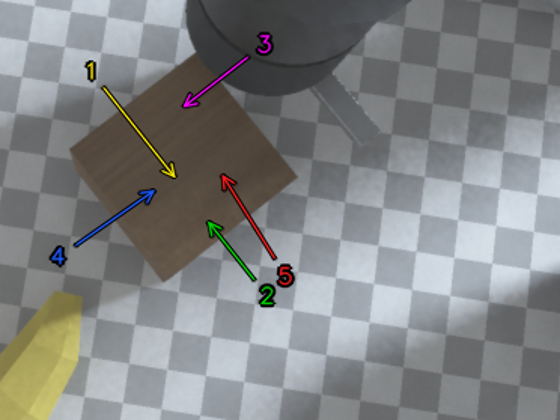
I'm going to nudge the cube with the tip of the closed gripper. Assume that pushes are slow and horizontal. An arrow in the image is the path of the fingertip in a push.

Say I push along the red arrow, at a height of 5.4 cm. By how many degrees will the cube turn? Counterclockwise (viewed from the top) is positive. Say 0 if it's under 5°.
11
